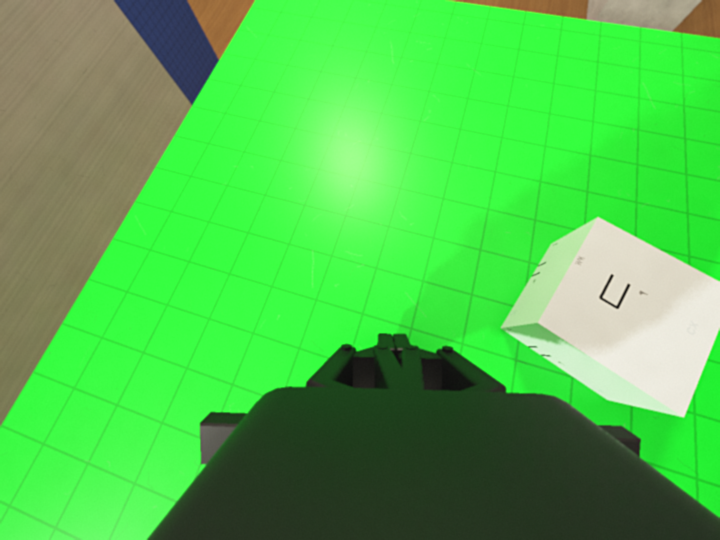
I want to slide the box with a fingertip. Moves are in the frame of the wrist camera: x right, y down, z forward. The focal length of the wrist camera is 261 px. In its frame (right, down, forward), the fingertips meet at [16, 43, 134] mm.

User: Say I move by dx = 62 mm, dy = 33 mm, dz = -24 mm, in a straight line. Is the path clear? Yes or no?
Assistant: Yes
